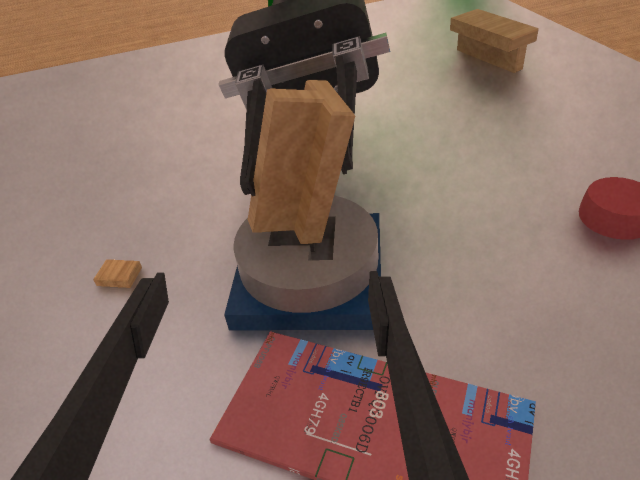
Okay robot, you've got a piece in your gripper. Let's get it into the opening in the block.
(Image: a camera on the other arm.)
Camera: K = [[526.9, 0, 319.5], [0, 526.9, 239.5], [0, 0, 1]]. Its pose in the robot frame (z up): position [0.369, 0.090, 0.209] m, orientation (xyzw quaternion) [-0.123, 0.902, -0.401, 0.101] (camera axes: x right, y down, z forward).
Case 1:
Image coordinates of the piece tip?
x=280, y=225
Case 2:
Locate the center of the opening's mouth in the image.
x=301, y=237
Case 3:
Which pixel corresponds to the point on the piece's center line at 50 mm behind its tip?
x=297, y=141
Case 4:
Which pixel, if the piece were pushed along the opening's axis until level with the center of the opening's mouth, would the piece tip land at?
x=282, y=235
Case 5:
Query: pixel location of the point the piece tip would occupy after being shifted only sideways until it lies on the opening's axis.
x=300, y=228
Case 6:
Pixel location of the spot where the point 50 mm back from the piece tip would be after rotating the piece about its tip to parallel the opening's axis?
x=266, y=142
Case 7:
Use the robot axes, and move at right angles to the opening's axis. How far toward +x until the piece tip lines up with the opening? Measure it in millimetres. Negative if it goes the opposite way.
-11
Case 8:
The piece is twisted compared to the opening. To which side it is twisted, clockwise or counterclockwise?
Counterclockwise
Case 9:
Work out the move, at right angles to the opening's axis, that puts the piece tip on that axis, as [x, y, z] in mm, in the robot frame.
[-10.7, -0.5, 0.0]
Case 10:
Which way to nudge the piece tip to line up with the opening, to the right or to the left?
Right
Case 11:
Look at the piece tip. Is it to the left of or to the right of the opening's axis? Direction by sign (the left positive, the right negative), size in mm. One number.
10
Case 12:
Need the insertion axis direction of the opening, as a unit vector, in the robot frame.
[0.00, 0.00, -1.00]
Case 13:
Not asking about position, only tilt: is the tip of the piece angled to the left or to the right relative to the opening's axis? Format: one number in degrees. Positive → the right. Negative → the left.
-16.7
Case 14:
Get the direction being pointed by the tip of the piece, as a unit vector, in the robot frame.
[0.26, 0.13, -0.96]
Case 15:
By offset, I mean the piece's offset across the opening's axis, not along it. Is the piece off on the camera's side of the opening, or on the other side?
the other side
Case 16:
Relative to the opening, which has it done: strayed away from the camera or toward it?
away
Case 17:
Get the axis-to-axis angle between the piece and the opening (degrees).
16.7°
